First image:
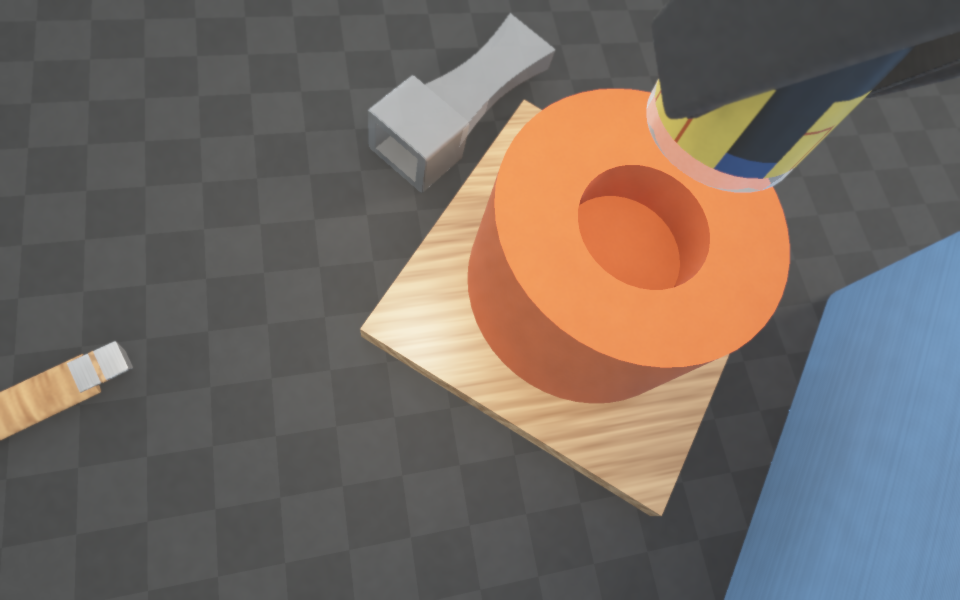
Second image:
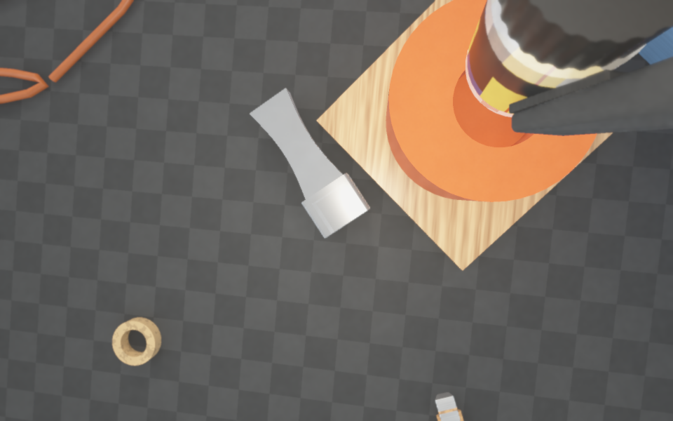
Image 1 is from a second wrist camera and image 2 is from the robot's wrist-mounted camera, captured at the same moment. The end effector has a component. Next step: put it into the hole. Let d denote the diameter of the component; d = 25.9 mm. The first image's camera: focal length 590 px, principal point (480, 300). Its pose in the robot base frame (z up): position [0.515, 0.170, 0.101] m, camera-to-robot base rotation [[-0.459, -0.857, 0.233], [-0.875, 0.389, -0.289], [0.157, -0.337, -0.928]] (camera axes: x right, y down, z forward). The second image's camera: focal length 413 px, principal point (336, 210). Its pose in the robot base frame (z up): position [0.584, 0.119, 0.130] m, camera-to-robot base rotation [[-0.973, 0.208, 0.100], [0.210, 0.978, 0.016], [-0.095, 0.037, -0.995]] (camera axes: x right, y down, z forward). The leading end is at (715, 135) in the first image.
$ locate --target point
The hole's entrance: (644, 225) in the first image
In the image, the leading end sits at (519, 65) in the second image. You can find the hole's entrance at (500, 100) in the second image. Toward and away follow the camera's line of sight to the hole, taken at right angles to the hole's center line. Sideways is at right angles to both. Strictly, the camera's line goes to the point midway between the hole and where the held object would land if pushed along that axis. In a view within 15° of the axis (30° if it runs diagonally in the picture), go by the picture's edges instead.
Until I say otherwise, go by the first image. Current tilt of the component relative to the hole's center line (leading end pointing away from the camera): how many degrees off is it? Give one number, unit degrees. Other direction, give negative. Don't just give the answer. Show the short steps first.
Leading end at (715, 135)
10 mm back along its center line: (747, 92)
If it were straight, that would be at (750, 96)
The difference has a component of 2.3 px farther from the camera
At about 4.81 px/mm, that's 2.3 / 4.81 = 0.5 mm
Its tail end leans asin(0.5 / 10) = 3° that way, so its leading end points closer to the camera
Final answer: -3
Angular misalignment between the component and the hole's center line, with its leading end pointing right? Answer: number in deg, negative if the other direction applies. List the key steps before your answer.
Leading end at (715, 135)
10 mm back along its center line: (747, 92)
If it were straight, that would be at (750, 96)
The difference has a component of 4.8 px left
At about 6.59 px/mm, that's 4.8 / 6.59 = 0.7 mm
Its tail end leans asin(0.7 / 10) = 4° that way, so its leading end points right
Final answer: 4
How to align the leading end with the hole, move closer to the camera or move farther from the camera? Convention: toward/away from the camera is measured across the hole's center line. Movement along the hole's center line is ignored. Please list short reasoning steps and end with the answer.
The first image: leading end at (715, 135), hole at (644, 225)
The second image: leading end at (519, 65), hole at (500, 100)
Let g be the gap along the axis, d the offset away from the first image's camera, and s the offset to the right in the first image
s ≈ -1.3 mm
In the first image it looks 18.5 mm out along the axis: 0.59 g + 0.8 d + 0.01 s = 18.5
In the second image it looks -3.9 mm across the axis (down is positive): -1.0 d + 0.08 s = -3.9
Solving: g = 26.2 mm, d = 3.8 mm
Final answer: Closer
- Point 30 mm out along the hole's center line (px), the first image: (723, 139)
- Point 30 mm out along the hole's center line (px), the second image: (539, 70)
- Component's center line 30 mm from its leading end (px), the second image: (563, 11)
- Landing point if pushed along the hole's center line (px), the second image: (490, 92)
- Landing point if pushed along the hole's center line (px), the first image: (650, 209)
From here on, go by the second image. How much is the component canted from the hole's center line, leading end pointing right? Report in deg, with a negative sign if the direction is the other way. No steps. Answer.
5
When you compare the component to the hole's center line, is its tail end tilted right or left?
Left
